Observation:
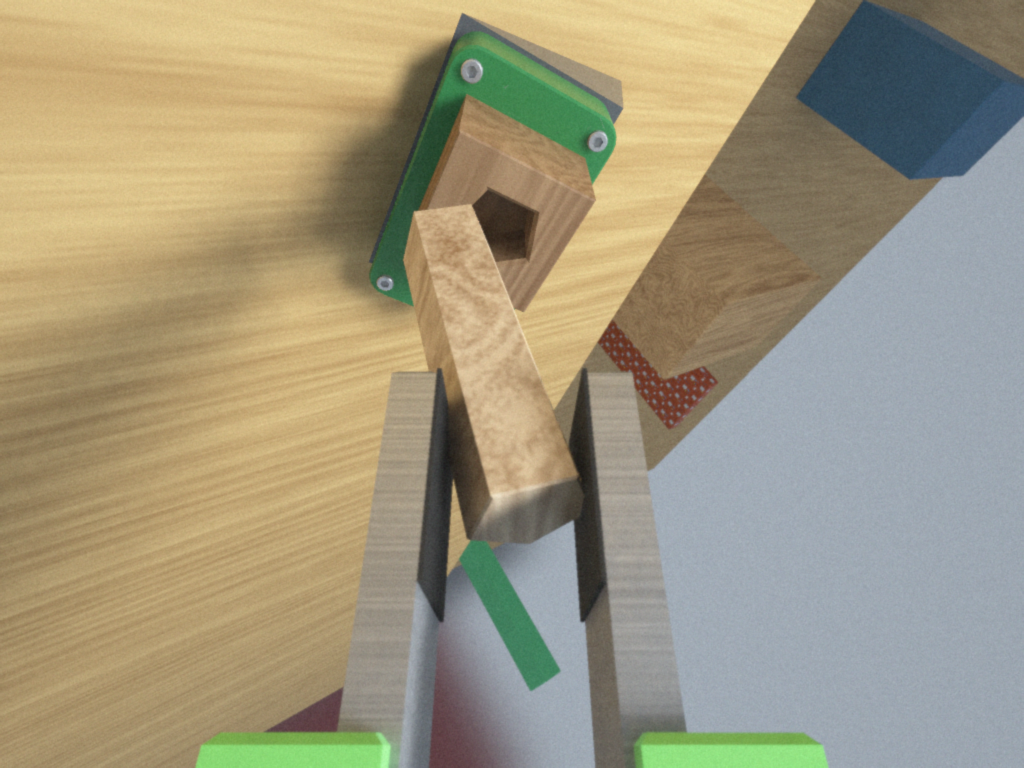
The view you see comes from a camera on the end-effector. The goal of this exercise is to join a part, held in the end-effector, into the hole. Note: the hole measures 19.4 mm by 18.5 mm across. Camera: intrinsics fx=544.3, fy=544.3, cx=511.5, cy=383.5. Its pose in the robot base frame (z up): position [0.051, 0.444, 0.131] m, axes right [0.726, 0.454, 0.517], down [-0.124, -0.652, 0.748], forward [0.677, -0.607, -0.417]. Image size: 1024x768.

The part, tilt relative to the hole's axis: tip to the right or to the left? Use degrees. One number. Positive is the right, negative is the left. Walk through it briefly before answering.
Tip at [445, 240]
50 mm back along its center line: [505, 428]
If it were straight, that would be at [414, 409]
The difference has a component of 92.4 px to the right
At about 6.71 px/mm, that's 92.4 / 6.71 = 13.8 mm
Its back end leans asin(13.8 / 50) = 16° that way, so its tip points to the left
Answer: -16

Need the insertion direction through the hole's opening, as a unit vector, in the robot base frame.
[0.58, 0.00, -0.81]

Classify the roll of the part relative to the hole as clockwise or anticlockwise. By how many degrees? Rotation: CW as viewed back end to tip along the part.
27° anticlockwise

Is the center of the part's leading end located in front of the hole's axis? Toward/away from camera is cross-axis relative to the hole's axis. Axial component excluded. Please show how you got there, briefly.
Tip at [445, 240], hole at [495, 232]
Gap along the axis ≈ 13.5 mm
Pushed straight in, it lands at [450, 211]
Its miss has a component of 14.7 px toward the viewer
Scale that way ≈ 3.99 px/mm
Offset = 14.7 / 3.99 = 3.7 mm
Answer: Yes

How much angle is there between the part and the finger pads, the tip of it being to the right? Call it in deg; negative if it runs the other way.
-15

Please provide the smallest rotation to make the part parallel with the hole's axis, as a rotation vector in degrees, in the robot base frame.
[0, -17, 0]

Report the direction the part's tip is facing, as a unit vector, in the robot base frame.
[0.32, -0.01, -0.95]

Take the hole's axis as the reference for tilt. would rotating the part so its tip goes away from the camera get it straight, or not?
yes

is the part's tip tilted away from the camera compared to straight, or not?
no

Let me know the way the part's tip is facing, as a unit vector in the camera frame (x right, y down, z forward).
[-0.26, -0.74, 0.62]

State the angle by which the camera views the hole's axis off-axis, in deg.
27

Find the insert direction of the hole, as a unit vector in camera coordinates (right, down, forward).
[0.00, -0.68, 0.73]

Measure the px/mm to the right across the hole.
4.2
